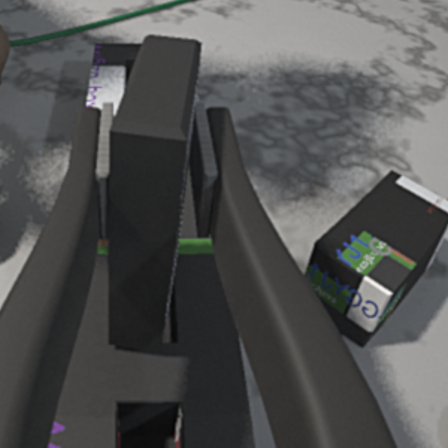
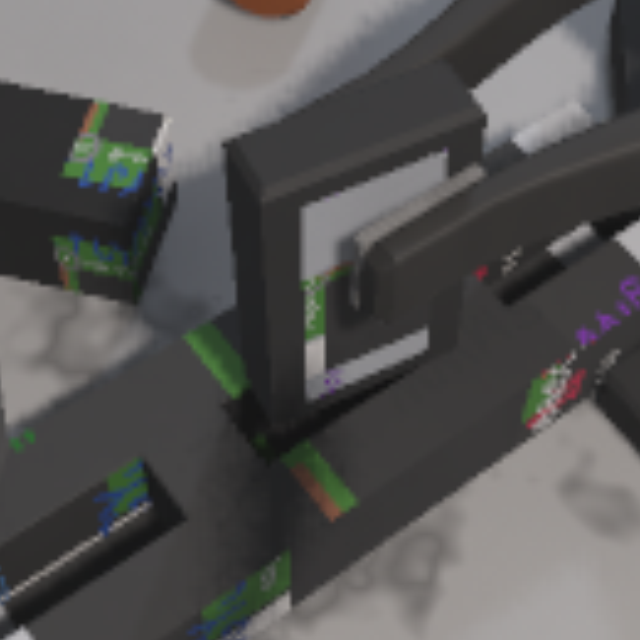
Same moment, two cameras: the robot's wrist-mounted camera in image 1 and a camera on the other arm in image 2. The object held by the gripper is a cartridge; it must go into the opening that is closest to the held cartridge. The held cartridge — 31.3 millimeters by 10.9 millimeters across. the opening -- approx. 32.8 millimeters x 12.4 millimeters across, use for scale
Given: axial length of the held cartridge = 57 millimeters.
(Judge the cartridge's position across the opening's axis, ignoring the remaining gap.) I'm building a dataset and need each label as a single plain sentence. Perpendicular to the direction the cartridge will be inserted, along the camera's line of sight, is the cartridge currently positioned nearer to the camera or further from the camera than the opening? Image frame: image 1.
It is positioned nearer to the camera.

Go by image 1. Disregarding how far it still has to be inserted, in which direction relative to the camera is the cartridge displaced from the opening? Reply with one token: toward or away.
toward

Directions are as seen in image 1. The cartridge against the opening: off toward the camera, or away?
toward the camera

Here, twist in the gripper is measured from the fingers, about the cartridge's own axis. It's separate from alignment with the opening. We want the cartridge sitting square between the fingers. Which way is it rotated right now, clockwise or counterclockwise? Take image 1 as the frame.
Right now it's rotated clockwise, by 10°.

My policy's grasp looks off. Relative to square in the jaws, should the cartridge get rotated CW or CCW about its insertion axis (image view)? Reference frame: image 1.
CCW

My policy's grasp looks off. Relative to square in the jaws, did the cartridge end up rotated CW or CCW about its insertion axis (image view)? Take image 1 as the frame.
CW

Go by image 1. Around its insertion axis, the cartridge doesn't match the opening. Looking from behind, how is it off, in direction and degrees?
Clockwise by 10°

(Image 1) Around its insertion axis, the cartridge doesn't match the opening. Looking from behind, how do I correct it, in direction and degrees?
Counter-clockwise by 10°

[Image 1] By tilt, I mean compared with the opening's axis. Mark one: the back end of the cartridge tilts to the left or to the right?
right

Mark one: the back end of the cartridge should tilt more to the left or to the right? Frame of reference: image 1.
left
